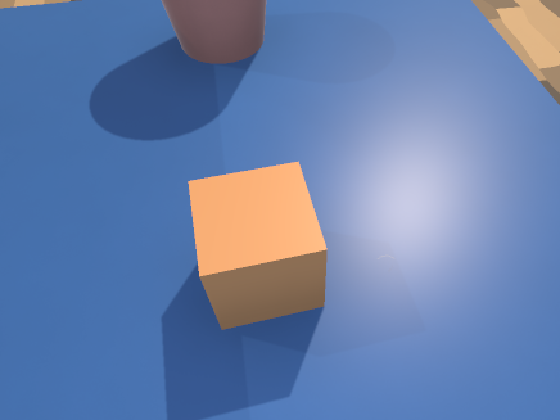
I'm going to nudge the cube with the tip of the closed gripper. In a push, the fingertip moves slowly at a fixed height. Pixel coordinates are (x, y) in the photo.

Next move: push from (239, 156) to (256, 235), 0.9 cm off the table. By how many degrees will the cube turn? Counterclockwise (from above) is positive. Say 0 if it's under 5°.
0
